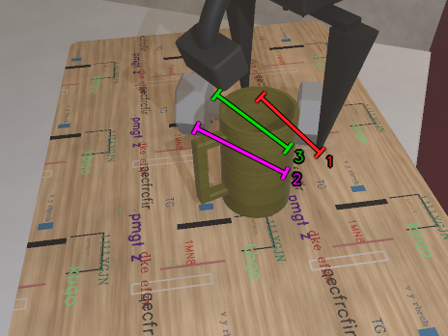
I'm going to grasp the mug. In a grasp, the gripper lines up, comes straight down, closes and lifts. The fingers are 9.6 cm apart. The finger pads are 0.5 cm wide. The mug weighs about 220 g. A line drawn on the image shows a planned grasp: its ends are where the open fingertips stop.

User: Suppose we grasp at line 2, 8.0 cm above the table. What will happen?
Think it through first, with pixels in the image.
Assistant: Open fingertips: (196, 128) and (285, 173)
Way in: clear.
The fingers overlap it by 2.4 cm from their tips.
Width at the pads: 4.1 cm
Once gripped, the pads press on it head-on.
Weight: about 220 g
Center of mass: (250, 161), 2.4 cm horizontally from the middle of where it's gripped
The pads can hold that.
Answer: It's held firmly, and lifts cleanly.
